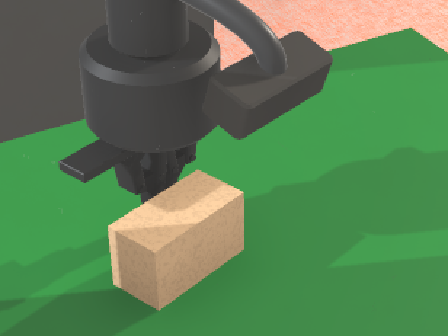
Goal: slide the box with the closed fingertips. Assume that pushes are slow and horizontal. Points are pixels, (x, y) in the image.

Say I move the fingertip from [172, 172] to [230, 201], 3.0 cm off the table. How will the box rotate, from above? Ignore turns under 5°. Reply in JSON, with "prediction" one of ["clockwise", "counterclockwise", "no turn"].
{"prediction": "clockwise"}
